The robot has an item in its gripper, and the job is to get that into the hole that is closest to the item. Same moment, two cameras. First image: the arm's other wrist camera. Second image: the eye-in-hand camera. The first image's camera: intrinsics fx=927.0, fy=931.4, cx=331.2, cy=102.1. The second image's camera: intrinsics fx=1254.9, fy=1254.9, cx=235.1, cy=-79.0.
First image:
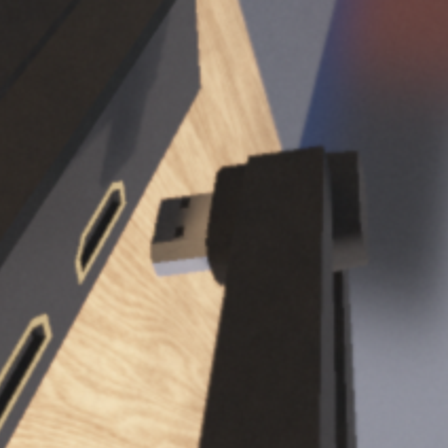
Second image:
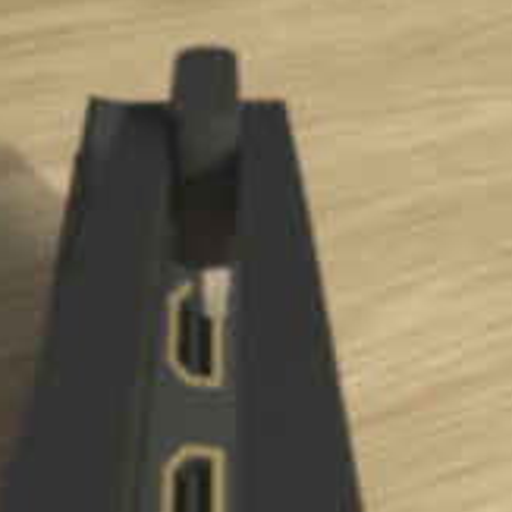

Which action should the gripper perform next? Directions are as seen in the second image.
Tilt the item's rear end 15° right and 10° closer to the camera, pivoting on its tip. Turn it 3° counterclockwise, as seen from its rear end. Move the item 1.4 mm closer to the camera. Then guide it straight in.

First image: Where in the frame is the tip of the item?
(158, 232)

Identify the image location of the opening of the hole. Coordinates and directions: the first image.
(100, 225)

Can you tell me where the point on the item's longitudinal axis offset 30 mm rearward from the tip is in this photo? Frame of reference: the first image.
(358, 206)

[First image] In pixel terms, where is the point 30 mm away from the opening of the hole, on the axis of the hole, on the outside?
(296, 265)

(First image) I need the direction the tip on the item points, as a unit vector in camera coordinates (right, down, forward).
[-0.99, 0.14, 0.10]

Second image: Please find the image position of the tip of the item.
(210, 283)

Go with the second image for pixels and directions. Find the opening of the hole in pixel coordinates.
(195, 331)

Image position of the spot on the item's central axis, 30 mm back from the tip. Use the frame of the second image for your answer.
(204, 85)

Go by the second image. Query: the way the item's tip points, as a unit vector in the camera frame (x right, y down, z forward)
[0.02, 0.94, 0.35]

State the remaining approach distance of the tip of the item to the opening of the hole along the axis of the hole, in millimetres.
8.5 mm

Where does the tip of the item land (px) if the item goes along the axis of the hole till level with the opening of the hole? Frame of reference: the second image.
(198, 324)

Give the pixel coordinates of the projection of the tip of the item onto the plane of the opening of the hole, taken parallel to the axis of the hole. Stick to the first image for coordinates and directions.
(104, 221)

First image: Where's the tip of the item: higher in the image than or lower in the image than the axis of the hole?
higher
